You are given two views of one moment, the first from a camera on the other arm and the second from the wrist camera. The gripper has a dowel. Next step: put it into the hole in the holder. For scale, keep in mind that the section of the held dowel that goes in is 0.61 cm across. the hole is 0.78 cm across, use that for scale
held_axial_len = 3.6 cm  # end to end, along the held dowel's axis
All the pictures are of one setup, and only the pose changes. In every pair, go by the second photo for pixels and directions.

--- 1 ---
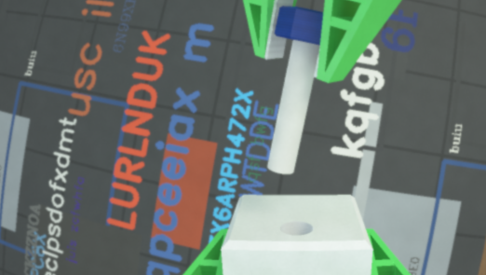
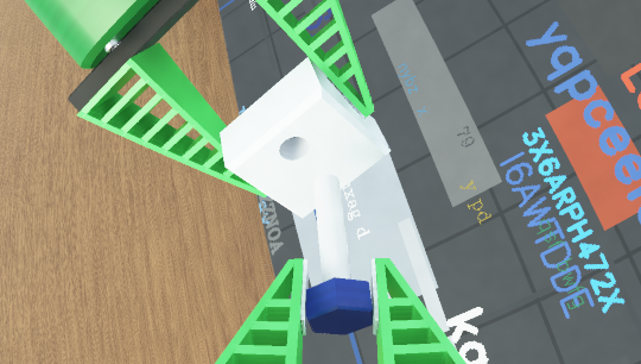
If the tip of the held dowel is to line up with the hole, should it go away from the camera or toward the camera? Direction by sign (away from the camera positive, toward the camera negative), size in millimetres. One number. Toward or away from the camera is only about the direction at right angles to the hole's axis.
-1.5
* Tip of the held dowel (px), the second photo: (326, 182)

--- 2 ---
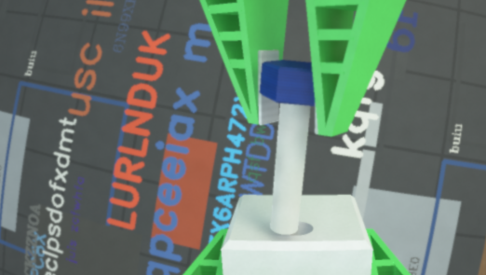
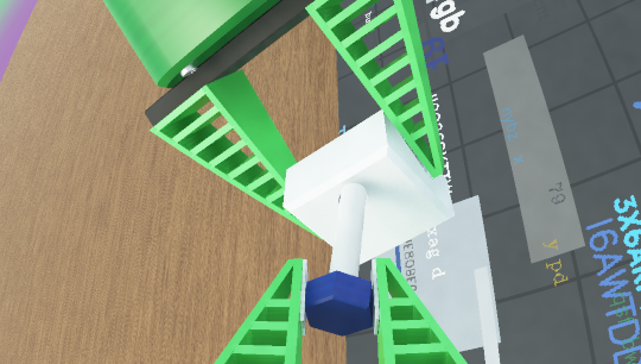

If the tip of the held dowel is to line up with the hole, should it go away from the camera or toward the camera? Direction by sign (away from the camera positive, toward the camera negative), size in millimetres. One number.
+4.6
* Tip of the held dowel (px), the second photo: (353, 192)

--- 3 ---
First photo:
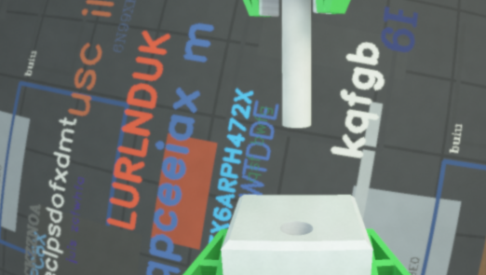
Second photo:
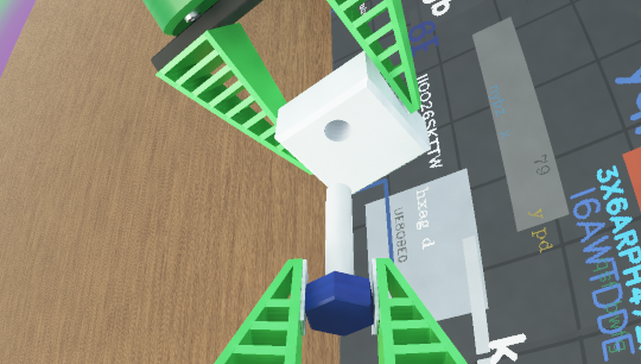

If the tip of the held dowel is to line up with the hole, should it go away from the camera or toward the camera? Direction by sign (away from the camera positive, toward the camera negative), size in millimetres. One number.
0.0
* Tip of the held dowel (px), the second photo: (338, 192)

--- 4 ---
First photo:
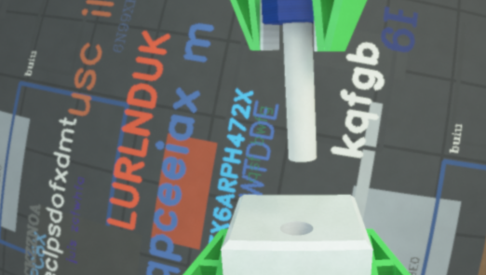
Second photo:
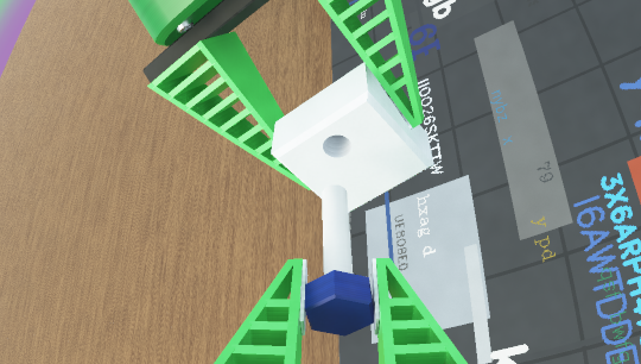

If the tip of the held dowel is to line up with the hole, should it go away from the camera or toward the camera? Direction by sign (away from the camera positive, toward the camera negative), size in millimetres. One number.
-1.2
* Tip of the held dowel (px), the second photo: (334, 194)

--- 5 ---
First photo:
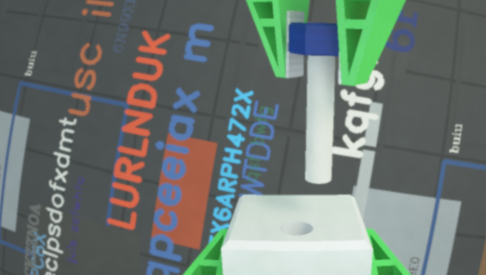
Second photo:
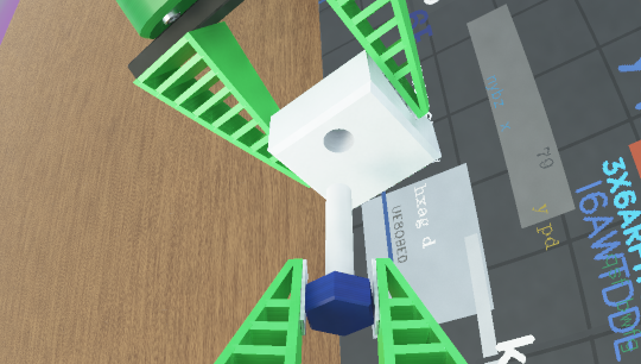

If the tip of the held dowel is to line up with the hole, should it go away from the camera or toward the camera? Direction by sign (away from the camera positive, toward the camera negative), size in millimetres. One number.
-7.6
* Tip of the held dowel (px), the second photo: (338, 192)
